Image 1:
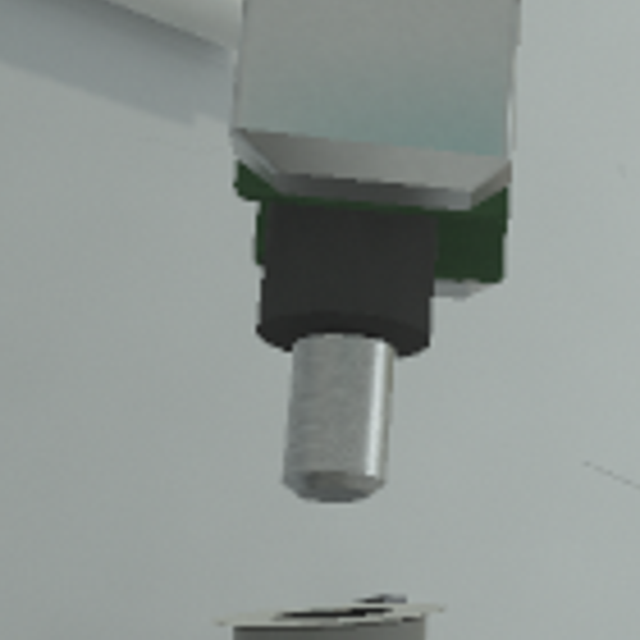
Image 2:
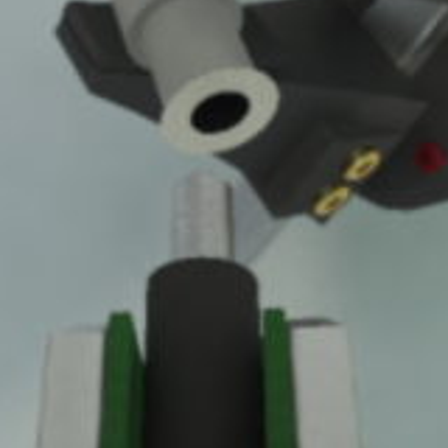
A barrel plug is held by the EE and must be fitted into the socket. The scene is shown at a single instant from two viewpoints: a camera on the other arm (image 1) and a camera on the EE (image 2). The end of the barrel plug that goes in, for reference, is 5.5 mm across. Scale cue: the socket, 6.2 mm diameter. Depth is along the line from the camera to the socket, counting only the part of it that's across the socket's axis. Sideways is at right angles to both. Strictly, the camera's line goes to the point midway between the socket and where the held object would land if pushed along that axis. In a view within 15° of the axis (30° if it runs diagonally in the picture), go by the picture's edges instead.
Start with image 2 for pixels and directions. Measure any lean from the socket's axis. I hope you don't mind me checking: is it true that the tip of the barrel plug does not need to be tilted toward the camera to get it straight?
No
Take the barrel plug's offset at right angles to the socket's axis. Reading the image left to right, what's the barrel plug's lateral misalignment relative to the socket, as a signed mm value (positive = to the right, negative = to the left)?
-4.1 mm
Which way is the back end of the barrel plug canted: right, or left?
It's canted left.
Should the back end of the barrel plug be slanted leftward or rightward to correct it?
It should be slanted rightward.
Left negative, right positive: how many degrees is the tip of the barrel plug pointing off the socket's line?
16.5°
